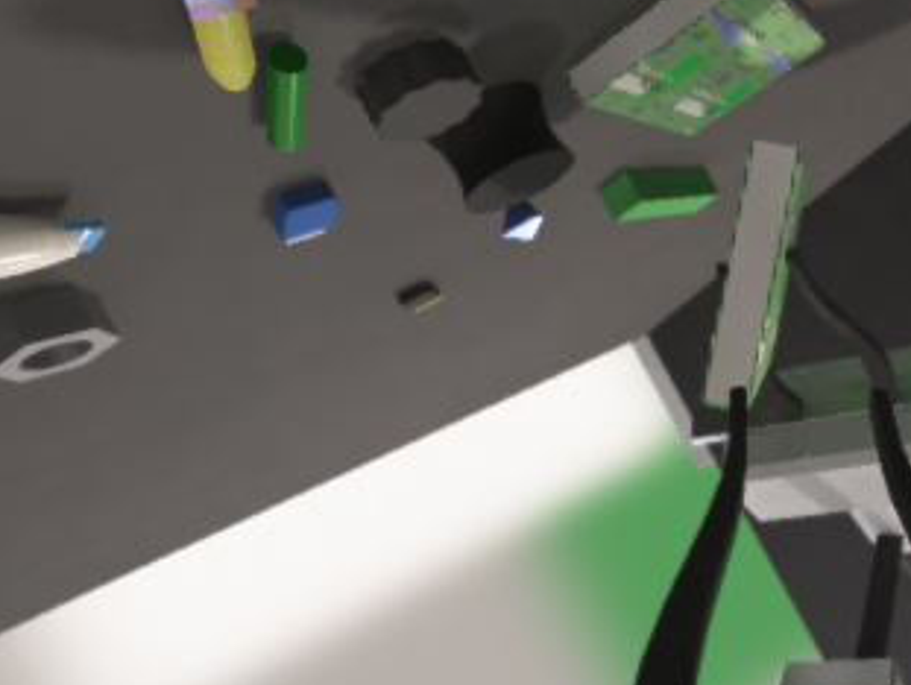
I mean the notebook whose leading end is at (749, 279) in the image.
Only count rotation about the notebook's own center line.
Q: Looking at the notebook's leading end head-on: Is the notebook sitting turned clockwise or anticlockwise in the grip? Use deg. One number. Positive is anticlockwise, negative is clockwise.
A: -23.5

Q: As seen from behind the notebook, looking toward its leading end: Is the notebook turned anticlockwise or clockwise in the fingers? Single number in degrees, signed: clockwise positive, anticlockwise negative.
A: -23.5

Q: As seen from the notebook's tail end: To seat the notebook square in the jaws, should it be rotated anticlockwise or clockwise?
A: clockwise
